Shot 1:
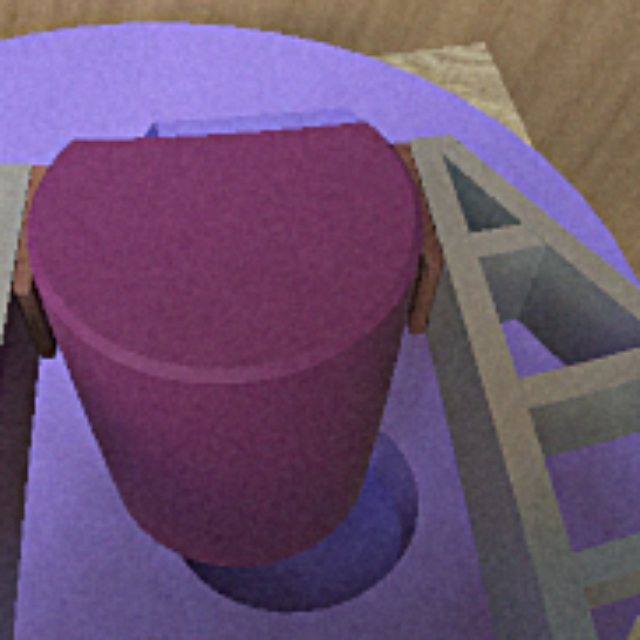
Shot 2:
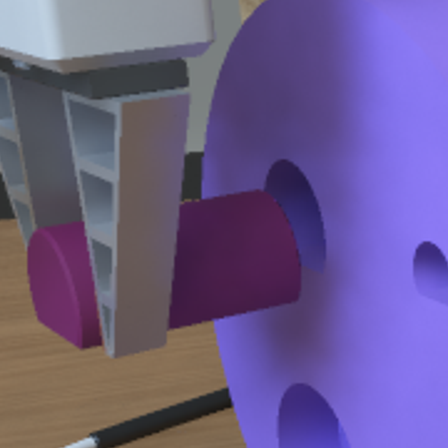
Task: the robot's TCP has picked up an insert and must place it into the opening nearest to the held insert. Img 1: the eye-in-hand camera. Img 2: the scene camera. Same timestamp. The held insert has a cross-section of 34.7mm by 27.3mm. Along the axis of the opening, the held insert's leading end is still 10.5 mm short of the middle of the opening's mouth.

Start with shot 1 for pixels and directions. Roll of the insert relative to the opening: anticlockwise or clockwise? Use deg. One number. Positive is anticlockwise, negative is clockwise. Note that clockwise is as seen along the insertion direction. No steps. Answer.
0
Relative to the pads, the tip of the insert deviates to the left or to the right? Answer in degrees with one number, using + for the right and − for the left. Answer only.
0
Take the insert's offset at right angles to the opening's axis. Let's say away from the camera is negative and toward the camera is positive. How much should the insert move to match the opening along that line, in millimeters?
+3.9 mm
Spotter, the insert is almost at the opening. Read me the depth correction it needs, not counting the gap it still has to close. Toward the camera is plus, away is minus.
+3.9 mm
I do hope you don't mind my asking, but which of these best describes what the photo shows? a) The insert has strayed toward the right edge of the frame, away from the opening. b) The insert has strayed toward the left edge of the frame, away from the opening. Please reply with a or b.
b
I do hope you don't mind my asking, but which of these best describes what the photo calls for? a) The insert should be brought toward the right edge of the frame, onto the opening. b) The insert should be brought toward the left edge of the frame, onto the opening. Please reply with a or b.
a
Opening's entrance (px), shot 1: (293, 503)
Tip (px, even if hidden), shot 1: (240, 457)
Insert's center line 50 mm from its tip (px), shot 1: (227, 267)
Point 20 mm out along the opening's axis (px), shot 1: (297, 457)
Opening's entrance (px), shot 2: (293, 225)
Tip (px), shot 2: (272, 253)
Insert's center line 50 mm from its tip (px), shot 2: (89, 290)
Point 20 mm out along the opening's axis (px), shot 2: (226, 238)
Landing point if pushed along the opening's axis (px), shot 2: (307, 246)
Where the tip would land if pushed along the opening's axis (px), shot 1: (241, 481)
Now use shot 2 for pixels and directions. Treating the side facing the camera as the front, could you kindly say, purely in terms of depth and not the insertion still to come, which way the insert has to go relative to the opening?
Toward the back
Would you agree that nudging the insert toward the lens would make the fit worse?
Yes
